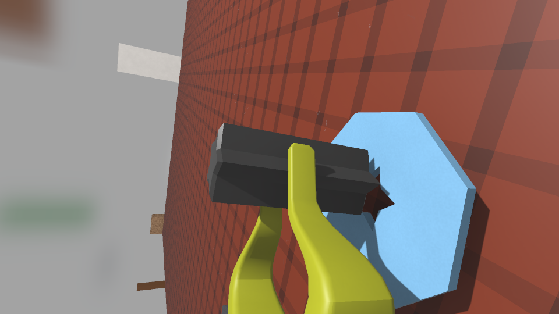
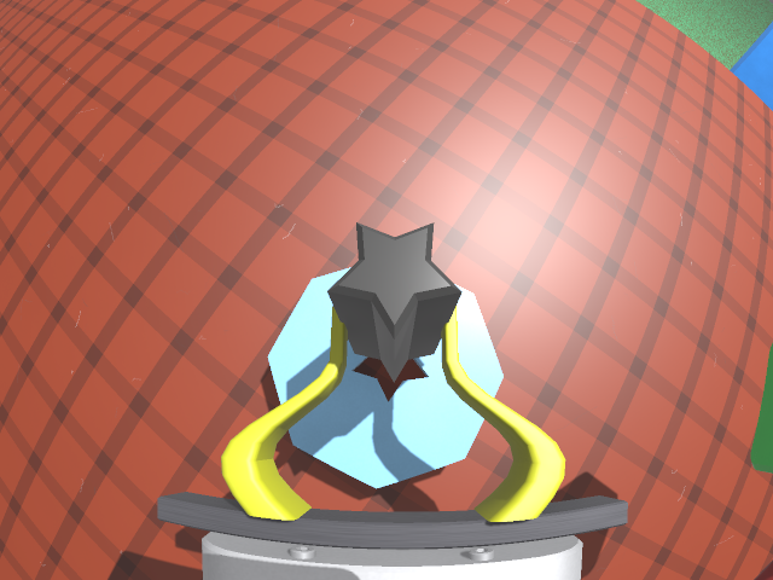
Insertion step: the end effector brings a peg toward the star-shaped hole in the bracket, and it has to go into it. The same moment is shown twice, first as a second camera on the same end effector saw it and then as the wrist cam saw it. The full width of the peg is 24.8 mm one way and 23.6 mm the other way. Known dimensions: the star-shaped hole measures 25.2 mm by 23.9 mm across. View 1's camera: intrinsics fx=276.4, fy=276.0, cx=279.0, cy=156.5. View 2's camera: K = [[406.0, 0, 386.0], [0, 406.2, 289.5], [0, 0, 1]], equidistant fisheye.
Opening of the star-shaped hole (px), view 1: (368, 196)
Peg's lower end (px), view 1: (360, 182)
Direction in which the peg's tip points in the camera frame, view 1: [0.92, 0.15, 0.35]
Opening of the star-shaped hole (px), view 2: (391, 361)
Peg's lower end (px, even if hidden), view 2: (394, 342)
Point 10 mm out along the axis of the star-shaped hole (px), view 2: (393, 358)
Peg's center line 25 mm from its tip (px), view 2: (394, 320)
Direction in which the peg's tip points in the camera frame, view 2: [0.02, 0.36, 0.93]
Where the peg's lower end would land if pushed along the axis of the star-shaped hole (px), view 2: (393, 344)
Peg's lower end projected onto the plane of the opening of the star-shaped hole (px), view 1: (366, 182)
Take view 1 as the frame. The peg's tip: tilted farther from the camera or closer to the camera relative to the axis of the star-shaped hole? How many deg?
4.4 degrees closer
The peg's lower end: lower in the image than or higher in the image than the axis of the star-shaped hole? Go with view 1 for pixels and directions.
Higher
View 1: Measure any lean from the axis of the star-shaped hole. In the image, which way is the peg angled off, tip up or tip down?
Tip down
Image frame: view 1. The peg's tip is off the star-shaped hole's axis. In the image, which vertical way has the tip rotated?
Down
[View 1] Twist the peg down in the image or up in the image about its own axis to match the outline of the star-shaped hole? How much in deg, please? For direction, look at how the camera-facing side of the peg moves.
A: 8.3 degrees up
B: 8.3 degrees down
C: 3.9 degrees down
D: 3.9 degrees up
C
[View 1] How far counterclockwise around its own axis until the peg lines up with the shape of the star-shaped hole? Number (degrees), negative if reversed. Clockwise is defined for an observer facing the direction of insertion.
-3.9
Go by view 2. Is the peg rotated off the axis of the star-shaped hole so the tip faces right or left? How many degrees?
3.2 degrees right
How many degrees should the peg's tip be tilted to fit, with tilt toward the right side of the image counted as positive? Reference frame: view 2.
-3.2°
